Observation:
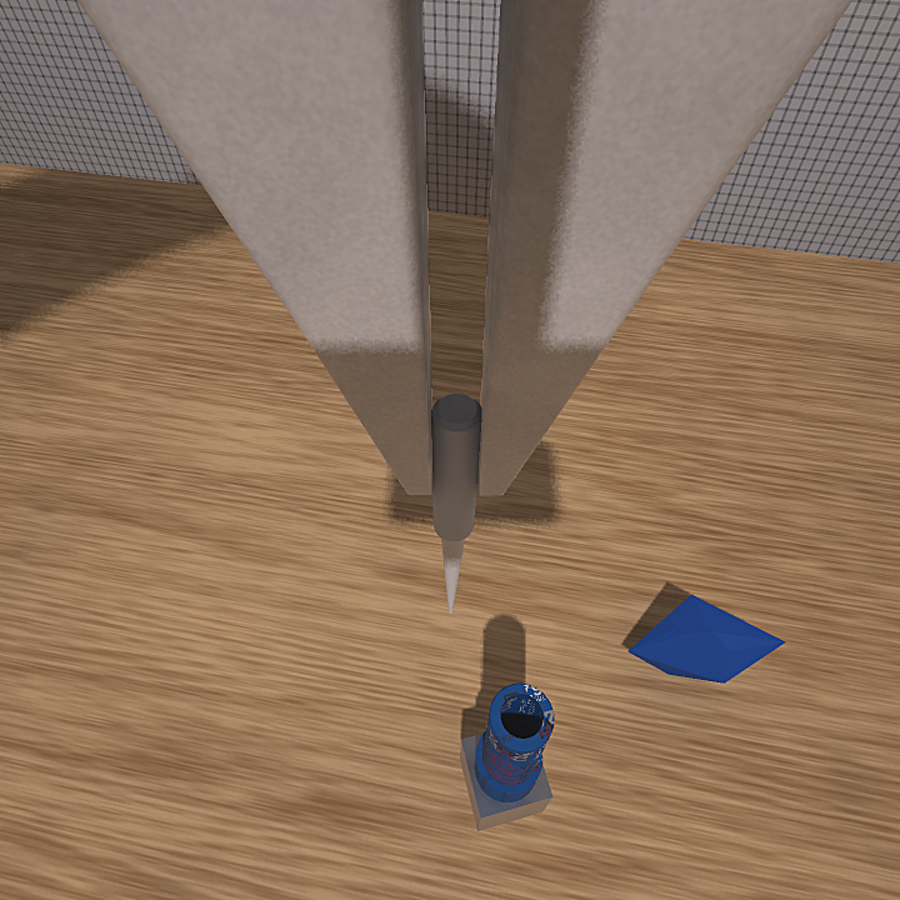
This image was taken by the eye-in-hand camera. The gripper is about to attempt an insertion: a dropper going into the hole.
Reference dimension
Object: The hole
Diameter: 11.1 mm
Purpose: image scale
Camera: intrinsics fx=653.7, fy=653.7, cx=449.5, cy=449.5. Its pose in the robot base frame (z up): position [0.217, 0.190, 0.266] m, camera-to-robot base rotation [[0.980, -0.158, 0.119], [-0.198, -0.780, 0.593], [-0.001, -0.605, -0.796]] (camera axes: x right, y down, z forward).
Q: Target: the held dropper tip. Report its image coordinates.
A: x=450, y=611
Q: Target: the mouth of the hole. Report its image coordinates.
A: x=521, y=715
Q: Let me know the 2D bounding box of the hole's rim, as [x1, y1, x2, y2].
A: [500, 693, 543, 738]
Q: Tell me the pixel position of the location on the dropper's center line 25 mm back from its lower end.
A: x=452, y=567
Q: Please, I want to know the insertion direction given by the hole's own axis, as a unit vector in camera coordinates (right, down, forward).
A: [0.00, 0.60, 0.80]
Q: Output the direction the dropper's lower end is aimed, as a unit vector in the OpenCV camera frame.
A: [-0.01, 0.61, 0.79]
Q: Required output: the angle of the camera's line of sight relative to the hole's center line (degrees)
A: 16
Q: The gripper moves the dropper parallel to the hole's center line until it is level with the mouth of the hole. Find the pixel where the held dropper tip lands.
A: x=450, y=626
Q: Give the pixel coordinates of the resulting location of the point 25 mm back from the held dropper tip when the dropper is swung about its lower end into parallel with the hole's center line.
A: x=450, y=568
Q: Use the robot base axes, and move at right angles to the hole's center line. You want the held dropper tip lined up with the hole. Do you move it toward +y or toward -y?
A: -y
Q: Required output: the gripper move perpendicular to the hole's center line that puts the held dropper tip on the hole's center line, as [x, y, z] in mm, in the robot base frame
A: [13.2, -27.2, 0.0]
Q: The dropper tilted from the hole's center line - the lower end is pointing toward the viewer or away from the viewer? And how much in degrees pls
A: 1 degree toward
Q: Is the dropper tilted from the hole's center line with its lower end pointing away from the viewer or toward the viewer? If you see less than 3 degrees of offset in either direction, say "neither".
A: neither
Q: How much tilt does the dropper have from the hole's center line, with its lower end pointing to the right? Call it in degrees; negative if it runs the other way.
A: -1
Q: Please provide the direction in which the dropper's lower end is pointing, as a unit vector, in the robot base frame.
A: [-0.02, -0.01, -1.00]
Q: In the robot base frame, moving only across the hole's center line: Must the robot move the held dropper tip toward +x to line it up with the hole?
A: Yes
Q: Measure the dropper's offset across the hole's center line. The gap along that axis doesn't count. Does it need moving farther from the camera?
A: No.
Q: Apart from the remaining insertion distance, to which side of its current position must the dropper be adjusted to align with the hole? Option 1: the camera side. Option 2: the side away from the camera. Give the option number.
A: 1
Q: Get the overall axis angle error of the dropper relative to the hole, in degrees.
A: 1
